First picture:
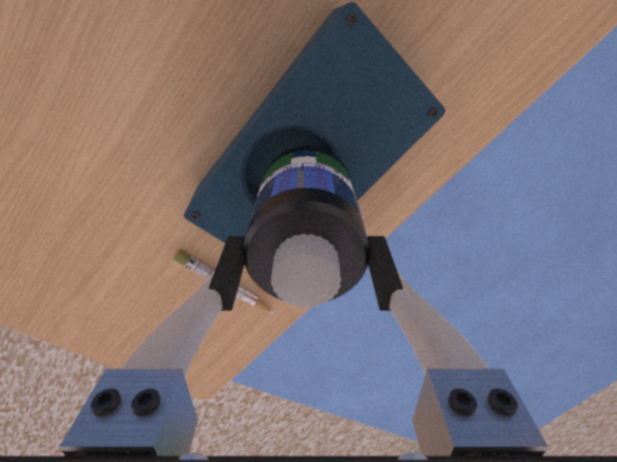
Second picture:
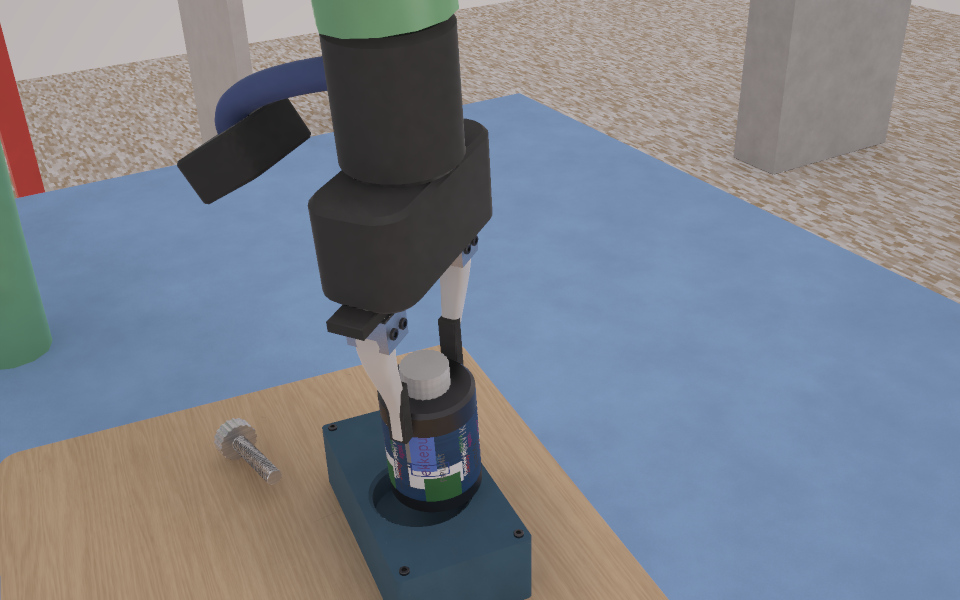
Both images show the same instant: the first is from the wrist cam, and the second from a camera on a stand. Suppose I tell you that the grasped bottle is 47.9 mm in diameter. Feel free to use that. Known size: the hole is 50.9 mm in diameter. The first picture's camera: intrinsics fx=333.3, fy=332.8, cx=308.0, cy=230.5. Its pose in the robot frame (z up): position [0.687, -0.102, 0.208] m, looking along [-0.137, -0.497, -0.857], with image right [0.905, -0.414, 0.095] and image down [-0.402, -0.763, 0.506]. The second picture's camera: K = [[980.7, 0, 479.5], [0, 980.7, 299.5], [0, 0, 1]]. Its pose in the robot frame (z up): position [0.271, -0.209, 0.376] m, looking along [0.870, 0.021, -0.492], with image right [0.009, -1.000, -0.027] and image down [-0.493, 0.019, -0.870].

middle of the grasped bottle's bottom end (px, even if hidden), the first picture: (306, 188)
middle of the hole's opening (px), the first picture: (292, 177)
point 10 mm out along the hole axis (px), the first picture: (293, 184)
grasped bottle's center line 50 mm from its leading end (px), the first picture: (306, 238)
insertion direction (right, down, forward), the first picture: [-0.10, -0.51, 0.86]
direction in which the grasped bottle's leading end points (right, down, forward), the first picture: [0.00, -0.52, 0.85]
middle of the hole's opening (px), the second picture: (421, 490)
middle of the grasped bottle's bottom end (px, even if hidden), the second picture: (436, 480)
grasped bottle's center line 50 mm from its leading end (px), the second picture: (428, 408)
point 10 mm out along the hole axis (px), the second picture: (420, 475)
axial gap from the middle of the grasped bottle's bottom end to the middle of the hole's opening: 2.6 mm
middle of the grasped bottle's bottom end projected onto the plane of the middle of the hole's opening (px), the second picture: (436, 484)
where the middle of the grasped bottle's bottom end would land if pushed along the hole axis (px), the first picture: (306, 186)

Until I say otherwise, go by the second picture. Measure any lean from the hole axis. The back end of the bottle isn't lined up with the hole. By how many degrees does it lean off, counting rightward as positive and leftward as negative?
-2°

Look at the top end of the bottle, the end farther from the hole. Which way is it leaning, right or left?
Left

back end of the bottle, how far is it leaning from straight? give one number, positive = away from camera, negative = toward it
-5°

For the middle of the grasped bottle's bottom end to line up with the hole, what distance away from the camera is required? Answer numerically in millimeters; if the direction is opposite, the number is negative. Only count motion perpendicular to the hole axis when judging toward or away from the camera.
-3.7

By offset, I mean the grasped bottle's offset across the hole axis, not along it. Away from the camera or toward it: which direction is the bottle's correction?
Toward the camera.
